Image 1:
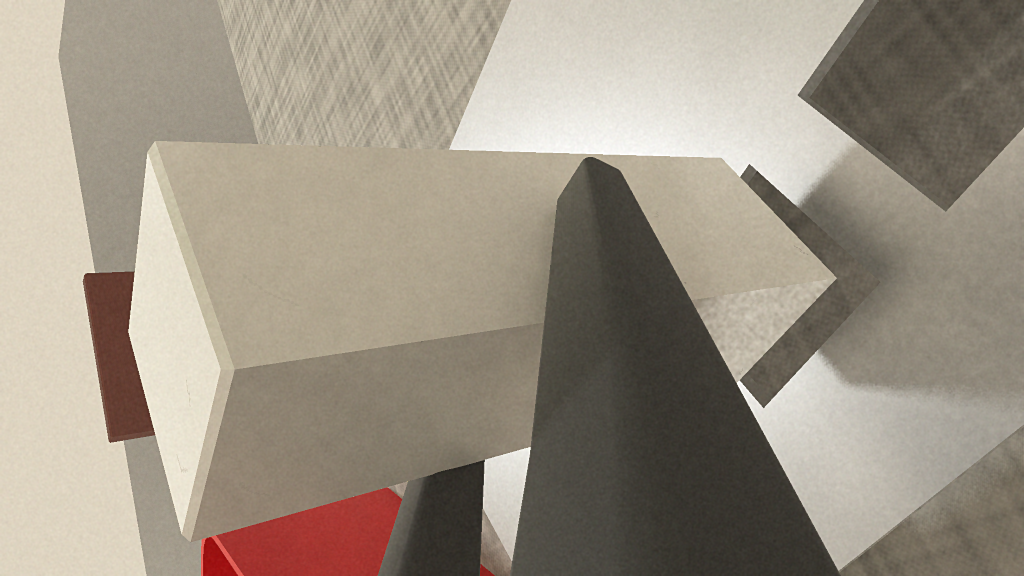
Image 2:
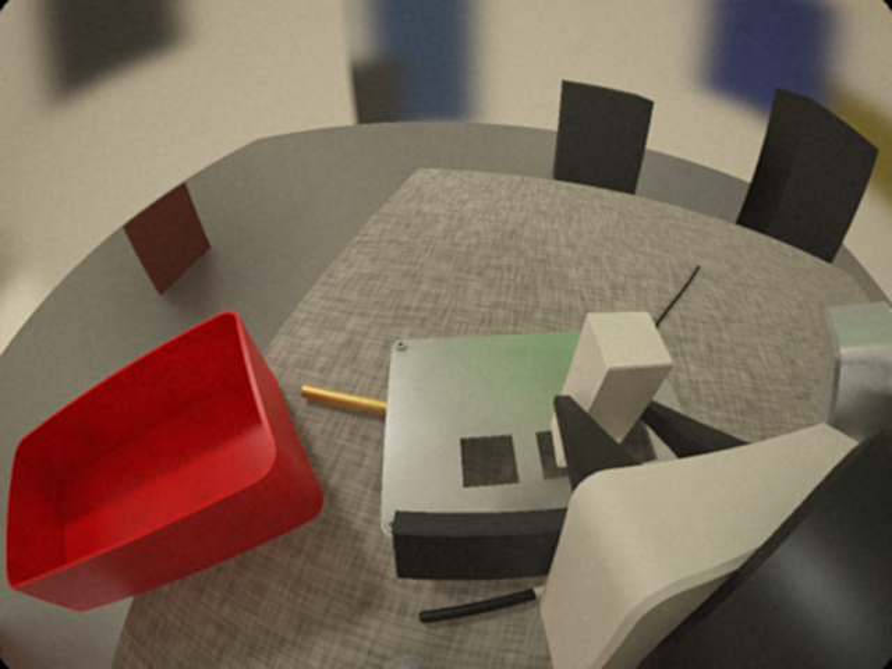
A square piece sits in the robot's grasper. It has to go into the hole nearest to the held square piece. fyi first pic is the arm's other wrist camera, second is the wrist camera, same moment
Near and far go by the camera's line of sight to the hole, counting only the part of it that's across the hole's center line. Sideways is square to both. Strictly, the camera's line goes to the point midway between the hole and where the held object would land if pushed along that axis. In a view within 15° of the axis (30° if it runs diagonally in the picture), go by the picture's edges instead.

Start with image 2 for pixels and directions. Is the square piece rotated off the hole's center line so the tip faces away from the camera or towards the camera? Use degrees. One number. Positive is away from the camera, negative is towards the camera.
2
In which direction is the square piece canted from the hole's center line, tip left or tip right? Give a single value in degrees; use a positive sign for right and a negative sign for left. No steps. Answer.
2
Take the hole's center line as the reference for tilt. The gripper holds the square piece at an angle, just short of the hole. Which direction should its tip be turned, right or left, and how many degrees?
Left, 2 degrees
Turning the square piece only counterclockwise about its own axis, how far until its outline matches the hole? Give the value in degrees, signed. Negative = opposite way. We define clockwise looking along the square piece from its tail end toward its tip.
3
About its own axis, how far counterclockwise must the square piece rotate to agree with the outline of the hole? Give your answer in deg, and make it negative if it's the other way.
3
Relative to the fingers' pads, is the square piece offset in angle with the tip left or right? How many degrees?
4° right
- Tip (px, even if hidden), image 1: [727, 275]
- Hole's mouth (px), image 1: [756, 286]
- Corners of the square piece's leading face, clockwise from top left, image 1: [724, 164], [832, 277], [731, 384], [645, 274]
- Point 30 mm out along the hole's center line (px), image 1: [616, 300]
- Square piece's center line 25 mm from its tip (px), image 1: [595, 292]
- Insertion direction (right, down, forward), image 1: [0.78, -0.06, 0.62]
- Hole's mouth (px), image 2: [564, 452]
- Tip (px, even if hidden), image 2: [577, 442]
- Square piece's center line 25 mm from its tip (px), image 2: [592, 415]
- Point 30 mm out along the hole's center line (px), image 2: [583, 422]
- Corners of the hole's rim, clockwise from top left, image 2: [535, 432], [582, 426], [595, 472], [544, 480]
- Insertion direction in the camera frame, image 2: [0.03, 0.69, 0.72]
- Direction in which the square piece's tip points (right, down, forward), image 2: [0.07, 0.69, 0.72]
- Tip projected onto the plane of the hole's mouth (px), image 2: [571, 452]
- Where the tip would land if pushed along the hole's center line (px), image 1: [770, 272]
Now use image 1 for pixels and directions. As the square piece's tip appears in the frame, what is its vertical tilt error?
Tip tilted up
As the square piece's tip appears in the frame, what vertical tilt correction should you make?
Tip tilted down
